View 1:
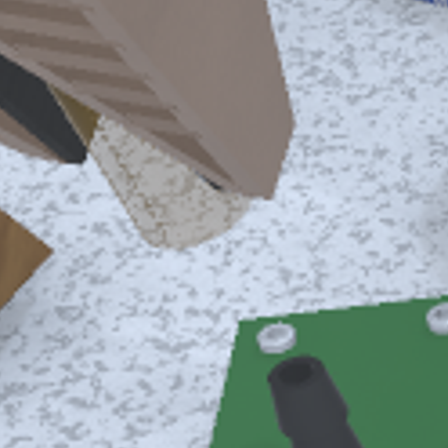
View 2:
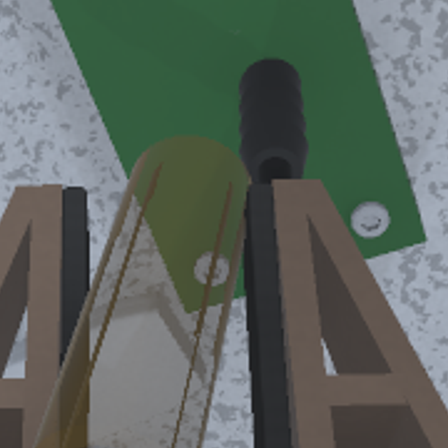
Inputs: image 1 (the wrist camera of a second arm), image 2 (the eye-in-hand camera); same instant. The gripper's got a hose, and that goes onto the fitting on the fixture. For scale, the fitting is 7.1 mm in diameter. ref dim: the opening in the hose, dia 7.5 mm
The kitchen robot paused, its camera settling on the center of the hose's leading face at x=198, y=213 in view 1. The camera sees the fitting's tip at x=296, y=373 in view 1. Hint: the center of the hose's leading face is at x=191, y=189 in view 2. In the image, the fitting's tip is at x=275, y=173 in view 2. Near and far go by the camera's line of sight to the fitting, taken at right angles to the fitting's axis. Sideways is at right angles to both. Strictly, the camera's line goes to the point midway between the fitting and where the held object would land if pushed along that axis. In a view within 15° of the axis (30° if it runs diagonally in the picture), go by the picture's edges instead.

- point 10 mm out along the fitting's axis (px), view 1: x=262, y=288
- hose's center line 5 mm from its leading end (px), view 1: x=172, y=170
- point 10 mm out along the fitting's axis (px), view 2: x=277, y=218
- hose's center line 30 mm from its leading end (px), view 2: x=133, y=395
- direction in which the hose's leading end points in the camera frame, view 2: [0.24, -0.60, 0.77]
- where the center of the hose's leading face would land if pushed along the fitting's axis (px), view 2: x=195, y=127
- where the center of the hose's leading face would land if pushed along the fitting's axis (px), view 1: x=248, y=333

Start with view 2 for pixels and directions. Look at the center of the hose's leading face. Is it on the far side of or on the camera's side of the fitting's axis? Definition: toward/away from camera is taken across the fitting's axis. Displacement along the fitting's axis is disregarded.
camera's side

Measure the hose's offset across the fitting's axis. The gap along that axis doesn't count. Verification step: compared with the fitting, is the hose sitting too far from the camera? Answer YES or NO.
NO

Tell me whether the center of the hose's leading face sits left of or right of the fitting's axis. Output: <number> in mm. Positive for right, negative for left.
-8

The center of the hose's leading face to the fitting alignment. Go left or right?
right

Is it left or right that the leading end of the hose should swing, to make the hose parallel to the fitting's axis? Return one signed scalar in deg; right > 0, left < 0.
-6

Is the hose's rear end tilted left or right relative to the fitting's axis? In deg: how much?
left, 6°

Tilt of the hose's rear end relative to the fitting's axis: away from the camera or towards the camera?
away

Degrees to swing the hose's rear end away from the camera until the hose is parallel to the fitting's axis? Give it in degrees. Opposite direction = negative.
-4

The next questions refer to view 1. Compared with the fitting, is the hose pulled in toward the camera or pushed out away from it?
Pushed out

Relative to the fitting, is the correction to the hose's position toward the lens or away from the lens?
Toward the lens

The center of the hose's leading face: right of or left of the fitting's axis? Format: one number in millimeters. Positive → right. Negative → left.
-3

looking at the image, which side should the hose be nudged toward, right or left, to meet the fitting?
right
